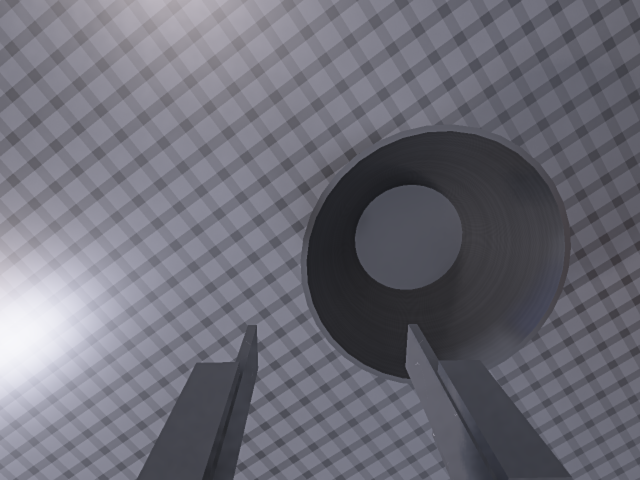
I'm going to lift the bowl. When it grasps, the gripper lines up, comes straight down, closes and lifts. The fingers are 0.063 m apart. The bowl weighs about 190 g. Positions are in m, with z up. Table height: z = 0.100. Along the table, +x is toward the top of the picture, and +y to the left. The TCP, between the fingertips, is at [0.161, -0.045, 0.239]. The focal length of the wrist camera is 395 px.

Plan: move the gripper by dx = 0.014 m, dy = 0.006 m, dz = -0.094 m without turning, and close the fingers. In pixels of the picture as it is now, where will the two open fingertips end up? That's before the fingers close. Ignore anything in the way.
[265, 253] and [363, 253]

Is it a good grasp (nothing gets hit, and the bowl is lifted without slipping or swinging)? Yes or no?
No
